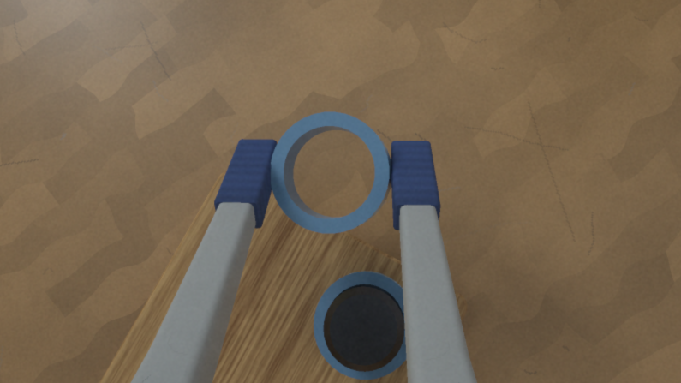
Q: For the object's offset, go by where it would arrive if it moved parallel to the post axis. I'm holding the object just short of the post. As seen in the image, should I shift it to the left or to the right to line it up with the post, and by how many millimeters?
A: To the right, 6 mm

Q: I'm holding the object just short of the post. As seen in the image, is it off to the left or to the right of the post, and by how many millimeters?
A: To the left, 6 mm

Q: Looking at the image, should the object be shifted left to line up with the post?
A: No

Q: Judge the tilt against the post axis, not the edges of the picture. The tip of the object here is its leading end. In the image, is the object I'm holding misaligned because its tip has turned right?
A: Yes

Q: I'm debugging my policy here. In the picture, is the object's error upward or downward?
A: Upward

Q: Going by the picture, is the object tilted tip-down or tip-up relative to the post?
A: tip-up

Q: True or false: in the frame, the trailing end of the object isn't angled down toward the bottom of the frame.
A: False

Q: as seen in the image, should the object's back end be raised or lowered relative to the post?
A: it should be raised.
